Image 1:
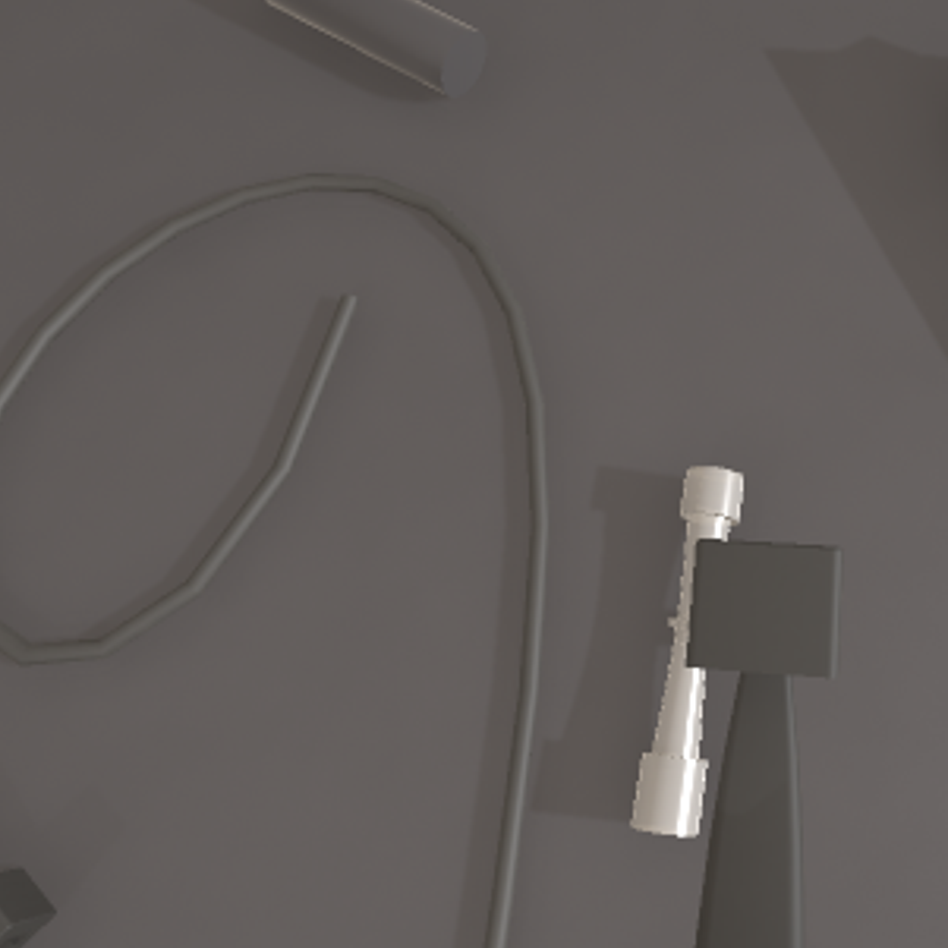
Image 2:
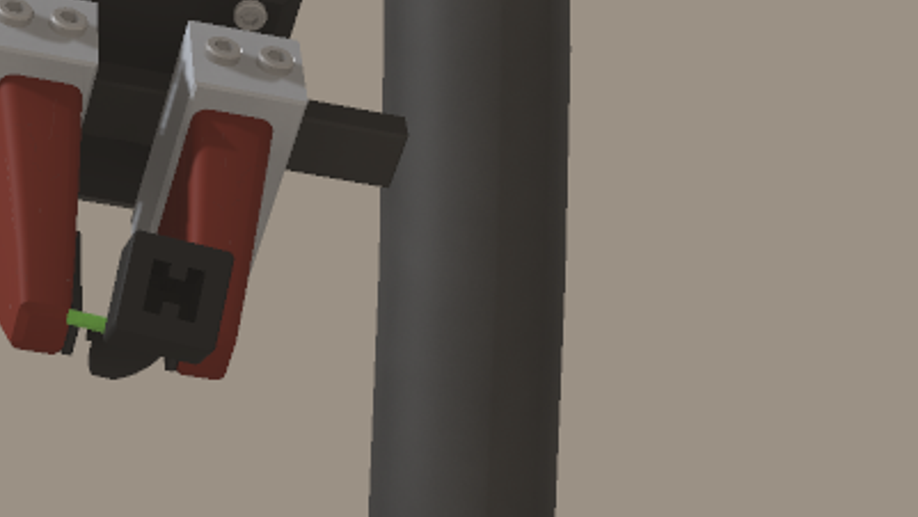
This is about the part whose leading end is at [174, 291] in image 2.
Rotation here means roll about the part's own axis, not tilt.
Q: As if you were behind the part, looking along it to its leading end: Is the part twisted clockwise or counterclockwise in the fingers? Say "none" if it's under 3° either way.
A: counterclockwise
